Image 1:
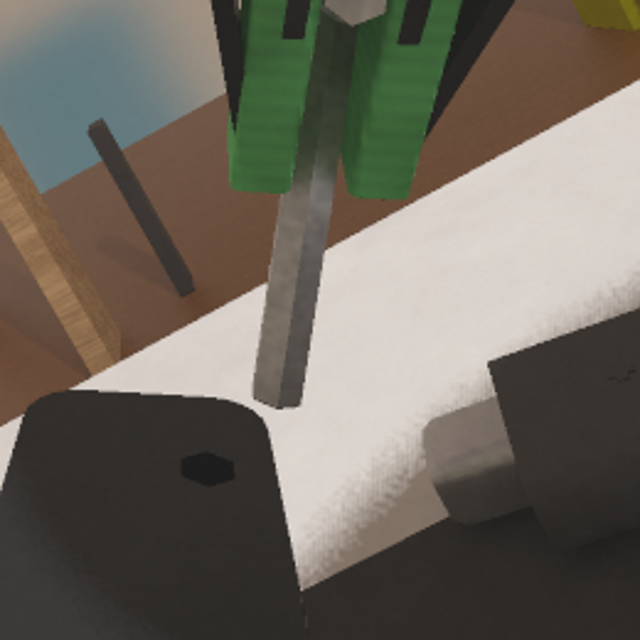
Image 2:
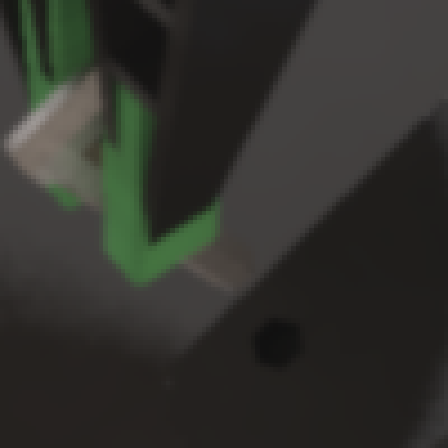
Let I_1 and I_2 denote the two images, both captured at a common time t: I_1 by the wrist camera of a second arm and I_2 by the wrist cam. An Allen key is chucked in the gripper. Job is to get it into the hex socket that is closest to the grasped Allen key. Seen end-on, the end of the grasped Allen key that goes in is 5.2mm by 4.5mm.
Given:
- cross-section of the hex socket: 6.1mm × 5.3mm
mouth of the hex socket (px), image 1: (207, 468)
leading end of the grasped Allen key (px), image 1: (275, 398)
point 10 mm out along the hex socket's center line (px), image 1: (213, 374)
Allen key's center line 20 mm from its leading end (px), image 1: (306, 194)
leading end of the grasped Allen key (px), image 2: (234, 267)
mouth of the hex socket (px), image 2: (277, 343)
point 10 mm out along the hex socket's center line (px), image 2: (248, 322)
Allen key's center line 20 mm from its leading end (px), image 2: (148, 210)
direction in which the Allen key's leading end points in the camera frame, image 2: [0.52, 0.18, 0.83]
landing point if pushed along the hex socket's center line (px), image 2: (261, 289)
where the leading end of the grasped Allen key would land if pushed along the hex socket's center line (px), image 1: (269, 488)
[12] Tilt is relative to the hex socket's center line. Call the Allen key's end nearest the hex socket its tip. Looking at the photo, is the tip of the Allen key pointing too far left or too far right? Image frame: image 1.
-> It's pointing too far left.
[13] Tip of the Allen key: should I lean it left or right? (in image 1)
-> Right.
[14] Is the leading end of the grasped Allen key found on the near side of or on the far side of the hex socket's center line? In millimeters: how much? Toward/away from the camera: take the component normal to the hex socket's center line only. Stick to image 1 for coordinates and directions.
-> 2.0 mm to the near side
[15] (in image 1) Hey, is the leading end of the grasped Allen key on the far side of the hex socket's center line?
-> no
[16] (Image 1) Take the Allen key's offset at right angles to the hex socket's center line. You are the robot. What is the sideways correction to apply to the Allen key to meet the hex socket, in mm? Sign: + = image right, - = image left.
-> -6.1 mm
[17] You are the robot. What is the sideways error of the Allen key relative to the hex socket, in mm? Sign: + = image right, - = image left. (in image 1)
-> +6.1 mm
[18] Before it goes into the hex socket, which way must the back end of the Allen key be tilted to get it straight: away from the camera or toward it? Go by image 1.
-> The back end must be tilted 3° toward the camera.
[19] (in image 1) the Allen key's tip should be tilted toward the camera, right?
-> no
